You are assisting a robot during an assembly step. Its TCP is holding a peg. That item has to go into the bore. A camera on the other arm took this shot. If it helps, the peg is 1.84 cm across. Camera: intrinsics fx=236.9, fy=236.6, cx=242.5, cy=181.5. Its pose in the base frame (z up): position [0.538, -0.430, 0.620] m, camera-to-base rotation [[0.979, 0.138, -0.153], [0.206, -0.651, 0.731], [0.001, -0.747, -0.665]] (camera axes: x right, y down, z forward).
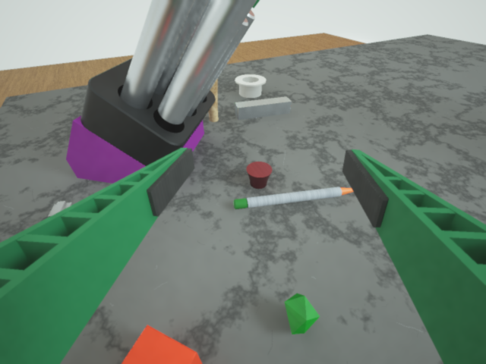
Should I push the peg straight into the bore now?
Yes. It's lined up and straight, so slide it straight in.
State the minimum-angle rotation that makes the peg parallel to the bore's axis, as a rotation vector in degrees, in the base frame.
[0, 0, 0]
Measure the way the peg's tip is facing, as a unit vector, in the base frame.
[-0.59, 0.00, -0.81]
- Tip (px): (170, 115)
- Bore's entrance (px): (169, 120)
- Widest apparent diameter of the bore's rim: 34 px
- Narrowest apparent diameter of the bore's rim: 20 px
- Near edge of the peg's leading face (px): (167, 121)
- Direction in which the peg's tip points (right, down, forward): [-0.58, 0.53, 0.63]
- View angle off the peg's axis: 53 degrees
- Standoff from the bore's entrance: 5.7 mm
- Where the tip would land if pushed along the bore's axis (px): (167, 121)
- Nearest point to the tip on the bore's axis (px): (172, 115)
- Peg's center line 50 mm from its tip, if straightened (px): (203, 54)
